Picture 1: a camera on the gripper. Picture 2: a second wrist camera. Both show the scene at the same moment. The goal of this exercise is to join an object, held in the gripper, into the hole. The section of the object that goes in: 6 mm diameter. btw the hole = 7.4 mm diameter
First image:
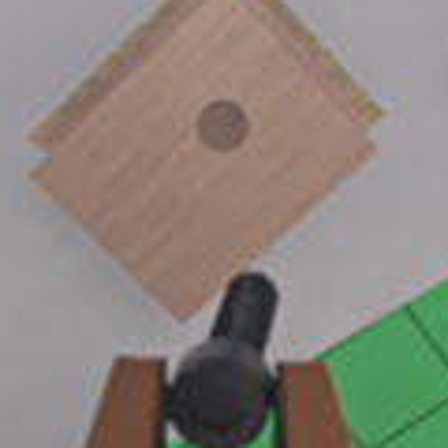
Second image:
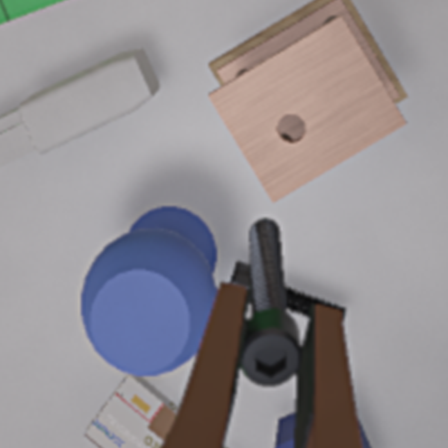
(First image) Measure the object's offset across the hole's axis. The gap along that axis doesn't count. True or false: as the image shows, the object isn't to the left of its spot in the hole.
True

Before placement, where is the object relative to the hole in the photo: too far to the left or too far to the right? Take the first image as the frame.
It's too far to the right.

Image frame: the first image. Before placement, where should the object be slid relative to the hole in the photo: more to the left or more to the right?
It should be slid more to the left.

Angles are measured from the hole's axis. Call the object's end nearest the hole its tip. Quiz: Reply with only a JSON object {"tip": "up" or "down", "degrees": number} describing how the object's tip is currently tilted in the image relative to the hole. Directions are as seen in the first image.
{"tip": "down", "degrees": 3}

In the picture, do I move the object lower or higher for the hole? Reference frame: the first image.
Move it higher in the picture.

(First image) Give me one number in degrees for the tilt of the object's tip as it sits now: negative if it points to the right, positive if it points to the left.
-6°

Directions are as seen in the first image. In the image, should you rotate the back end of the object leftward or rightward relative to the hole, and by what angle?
Rightward, 6°

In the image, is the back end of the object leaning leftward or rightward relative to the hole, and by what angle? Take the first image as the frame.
Leftward, 6°
